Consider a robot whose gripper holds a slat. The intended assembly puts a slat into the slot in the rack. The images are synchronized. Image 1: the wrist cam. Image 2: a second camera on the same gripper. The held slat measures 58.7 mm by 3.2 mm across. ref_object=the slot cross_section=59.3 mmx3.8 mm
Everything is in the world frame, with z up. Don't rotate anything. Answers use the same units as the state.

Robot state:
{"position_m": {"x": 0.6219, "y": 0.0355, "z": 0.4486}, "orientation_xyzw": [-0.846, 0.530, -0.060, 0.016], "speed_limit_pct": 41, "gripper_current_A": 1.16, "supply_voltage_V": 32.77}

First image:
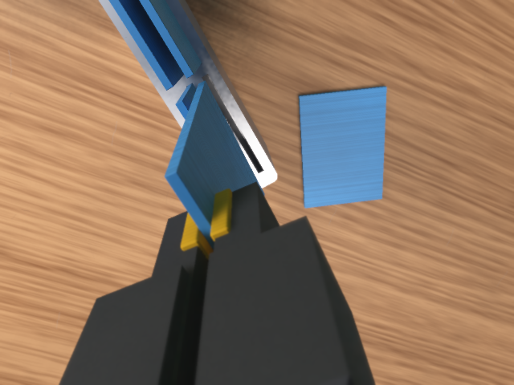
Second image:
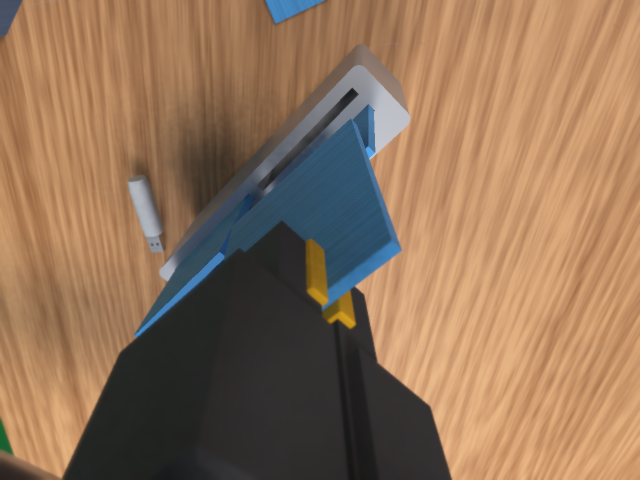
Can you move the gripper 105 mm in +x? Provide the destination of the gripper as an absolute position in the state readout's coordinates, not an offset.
{"x": 0.7269, "y": 0.0355, "z": 0.4486}
